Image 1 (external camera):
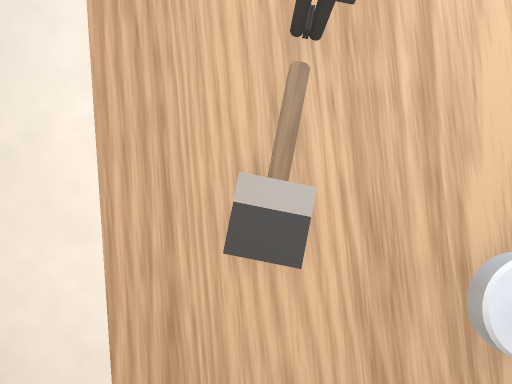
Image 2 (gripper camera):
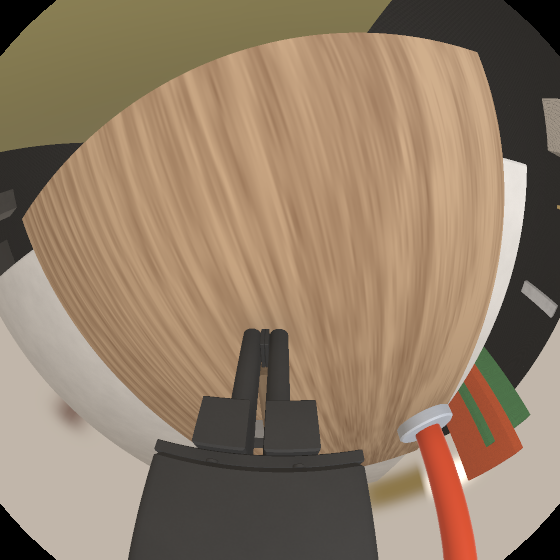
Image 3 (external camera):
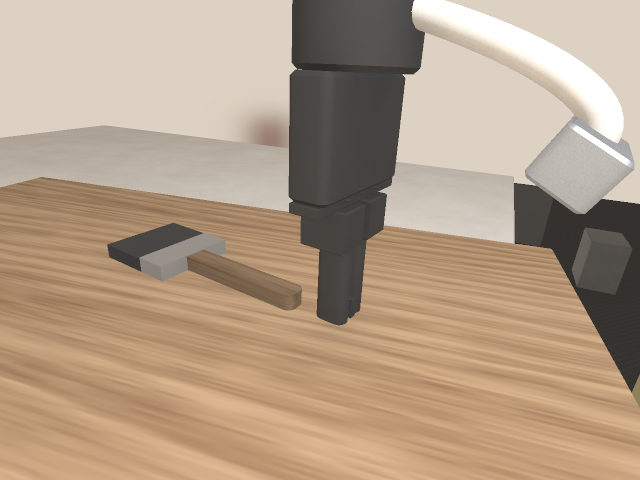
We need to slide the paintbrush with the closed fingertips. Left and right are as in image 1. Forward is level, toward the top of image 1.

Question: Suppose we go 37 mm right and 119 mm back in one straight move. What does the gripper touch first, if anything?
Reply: The paintbrush
